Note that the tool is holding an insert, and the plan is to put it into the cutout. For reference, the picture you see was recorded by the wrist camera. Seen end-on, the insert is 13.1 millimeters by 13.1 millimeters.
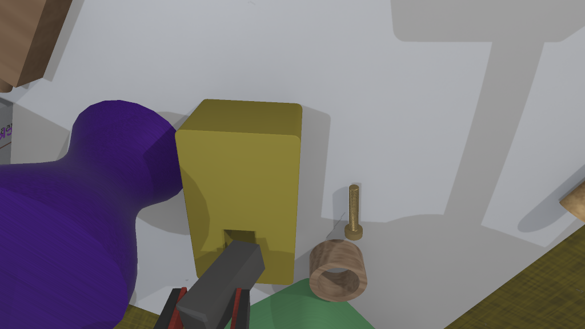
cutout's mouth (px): (239, 243)
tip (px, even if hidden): (250, 252)
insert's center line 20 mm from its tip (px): (223, 286)
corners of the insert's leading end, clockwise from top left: (237, 240), (259, 244), (264, 265), (242, 260)
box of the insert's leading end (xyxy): [237, 240, 264, 265]
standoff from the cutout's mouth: 3 mm
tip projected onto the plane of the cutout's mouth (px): (251, 248)
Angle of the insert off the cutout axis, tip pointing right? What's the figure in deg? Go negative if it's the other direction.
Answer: +21.4
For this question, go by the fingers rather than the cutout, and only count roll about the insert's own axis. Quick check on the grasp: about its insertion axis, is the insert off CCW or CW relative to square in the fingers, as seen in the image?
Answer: CCW
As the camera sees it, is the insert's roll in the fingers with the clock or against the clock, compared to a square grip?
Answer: against the clock
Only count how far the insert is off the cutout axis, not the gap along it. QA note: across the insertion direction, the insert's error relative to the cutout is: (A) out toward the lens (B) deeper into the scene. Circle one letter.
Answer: B
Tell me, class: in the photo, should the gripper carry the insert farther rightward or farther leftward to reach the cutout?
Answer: It should carry it farther leftward.
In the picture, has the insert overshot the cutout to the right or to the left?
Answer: It has overshot to the right.
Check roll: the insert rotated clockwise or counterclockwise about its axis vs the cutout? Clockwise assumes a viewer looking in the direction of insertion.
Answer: counterclockwise
